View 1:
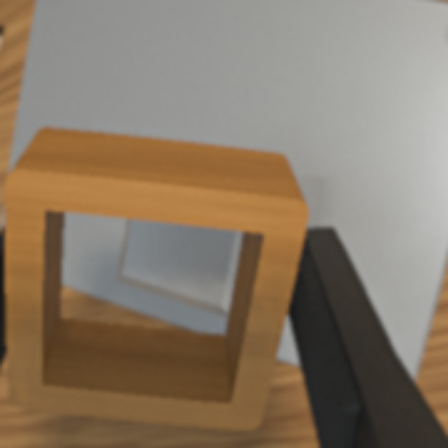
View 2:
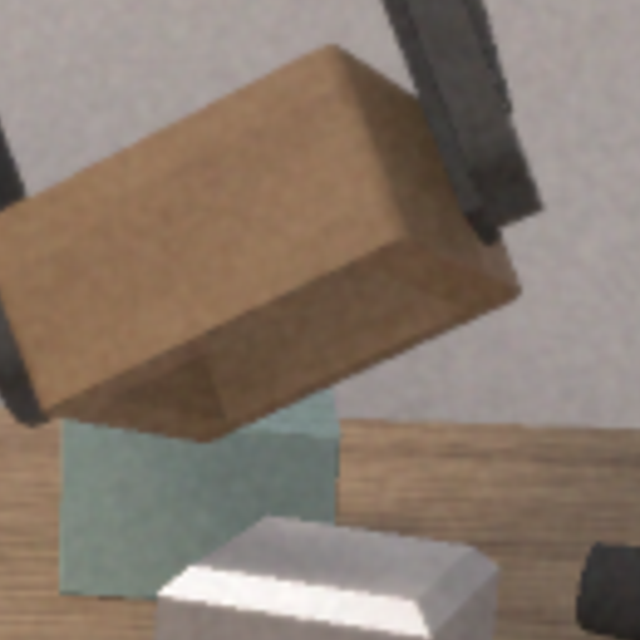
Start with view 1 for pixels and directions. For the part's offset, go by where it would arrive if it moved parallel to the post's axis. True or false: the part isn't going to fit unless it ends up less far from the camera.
False
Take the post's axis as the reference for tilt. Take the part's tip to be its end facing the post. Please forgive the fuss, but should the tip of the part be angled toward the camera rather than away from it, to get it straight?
Yes
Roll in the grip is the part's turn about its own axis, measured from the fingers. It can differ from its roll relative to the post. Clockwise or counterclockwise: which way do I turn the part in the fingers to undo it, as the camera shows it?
counterclockwise
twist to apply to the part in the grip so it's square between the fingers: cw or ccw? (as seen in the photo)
ccw
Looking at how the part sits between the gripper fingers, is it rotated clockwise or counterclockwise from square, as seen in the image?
Clockwise
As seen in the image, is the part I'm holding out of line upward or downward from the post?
downward
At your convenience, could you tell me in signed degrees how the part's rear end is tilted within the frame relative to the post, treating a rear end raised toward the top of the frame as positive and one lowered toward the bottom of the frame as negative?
-26°
